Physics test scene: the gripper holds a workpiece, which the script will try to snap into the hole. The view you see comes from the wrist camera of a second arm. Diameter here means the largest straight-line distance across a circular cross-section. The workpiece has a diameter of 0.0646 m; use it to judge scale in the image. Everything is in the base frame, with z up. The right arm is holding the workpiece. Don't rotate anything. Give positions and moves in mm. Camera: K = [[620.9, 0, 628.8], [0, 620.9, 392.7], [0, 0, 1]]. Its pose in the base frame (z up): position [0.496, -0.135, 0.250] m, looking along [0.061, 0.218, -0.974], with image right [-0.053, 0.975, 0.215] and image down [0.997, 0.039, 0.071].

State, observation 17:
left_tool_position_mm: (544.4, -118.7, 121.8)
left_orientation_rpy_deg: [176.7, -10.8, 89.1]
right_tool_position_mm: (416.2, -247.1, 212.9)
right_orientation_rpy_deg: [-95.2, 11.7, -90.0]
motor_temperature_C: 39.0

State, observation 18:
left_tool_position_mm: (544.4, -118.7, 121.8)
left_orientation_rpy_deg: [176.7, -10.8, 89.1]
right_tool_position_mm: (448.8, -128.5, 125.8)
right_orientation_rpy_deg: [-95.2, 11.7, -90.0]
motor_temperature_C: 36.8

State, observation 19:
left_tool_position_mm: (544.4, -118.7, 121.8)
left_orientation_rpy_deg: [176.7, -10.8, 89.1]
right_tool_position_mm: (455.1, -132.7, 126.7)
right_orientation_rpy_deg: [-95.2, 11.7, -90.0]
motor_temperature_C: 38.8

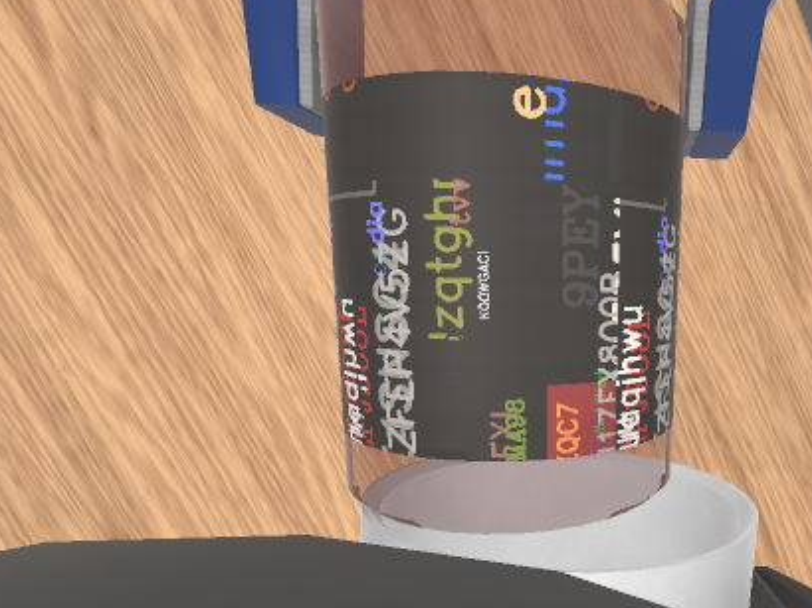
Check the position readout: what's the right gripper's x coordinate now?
455.1 mm
